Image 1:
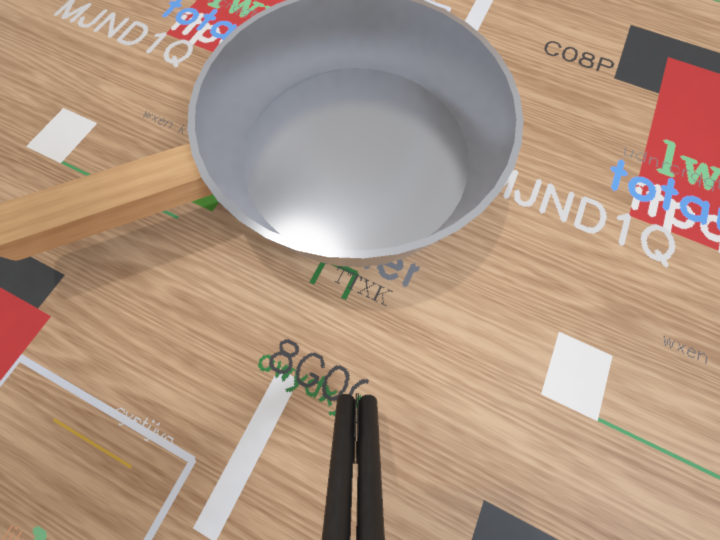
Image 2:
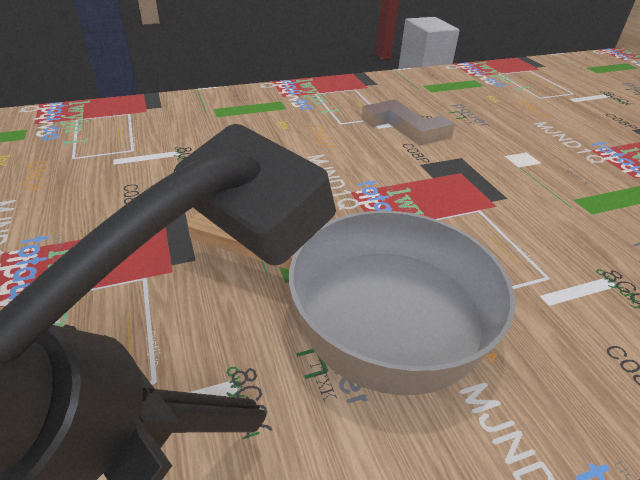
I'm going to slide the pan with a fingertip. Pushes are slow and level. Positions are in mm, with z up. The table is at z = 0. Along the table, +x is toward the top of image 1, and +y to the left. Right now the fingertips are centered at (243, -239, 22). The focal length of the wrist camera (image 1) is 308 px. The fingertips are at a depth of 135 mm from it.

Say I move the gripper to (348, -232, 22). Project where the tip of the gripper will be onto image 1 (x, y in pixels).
(344, 193)

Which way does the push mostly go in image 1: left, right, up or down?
up

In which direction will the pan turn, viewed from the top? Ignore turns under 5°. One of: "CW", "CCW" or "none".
none

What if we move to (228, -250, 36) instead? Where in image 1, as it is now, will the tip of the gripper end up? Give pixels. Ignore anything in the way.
(386, 451)

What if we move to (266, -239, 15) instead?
(357, 350)

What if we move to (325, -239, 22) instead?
(357, 232)
